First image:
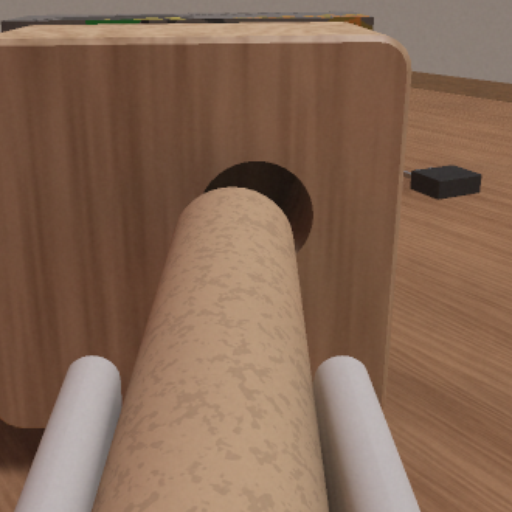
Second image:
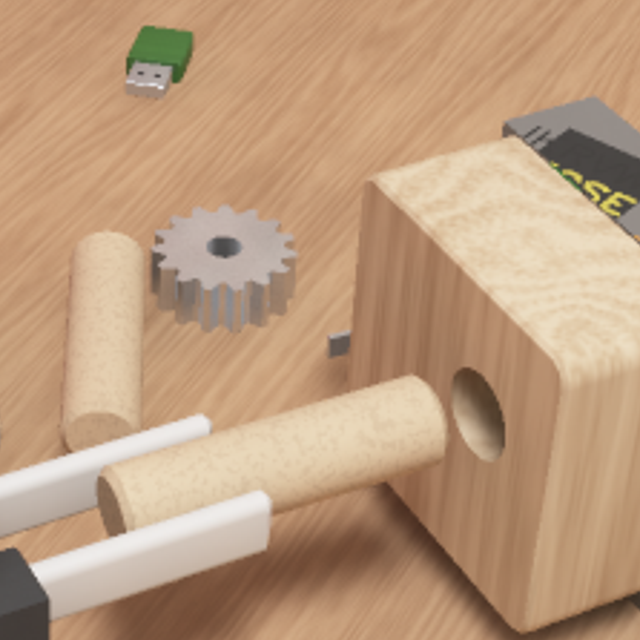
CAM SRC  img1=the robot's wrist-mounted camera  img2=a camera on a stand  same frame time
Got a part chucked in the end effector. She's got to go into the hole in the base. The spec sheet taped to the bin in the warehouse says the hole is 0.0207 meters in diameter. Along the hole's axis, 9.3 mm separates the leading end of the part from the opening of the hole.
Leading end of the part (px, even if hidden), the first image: [233, 240]
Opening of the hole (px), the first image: [255, 217]
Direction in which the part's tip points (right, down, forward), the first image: [0.05, -0.36, 0.93]
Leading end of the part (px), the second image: [429, 418]
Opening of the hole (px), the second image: [477, 414]
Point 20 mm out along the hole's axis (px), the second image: [396, 441]
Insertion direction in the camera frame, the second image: [0.91, -0.26, 0.34]
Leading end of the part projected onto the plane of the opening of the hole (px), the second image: [466, 405]
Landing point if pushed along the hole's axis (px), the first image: [232, 221]

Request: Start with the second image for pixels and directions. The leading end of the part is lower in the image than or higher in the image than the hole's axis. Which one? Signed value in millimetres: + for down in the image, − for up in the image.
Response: -2

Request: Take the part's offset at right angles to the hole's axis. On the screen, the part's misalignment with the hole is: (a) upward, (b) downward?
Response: (a) upward

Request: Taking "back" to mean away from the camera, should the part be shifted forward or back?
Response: forward

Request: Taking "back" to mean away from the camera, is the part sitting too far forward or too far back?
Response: too far back

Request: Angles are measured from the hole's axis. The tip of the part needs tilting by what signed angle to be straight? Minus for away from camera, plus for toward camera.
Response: -3°

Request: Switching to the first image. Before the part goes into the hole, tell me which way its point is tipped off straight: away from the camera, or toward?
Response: Toward

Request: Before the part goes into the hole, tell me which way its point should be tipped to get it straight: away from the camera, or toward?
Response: Away
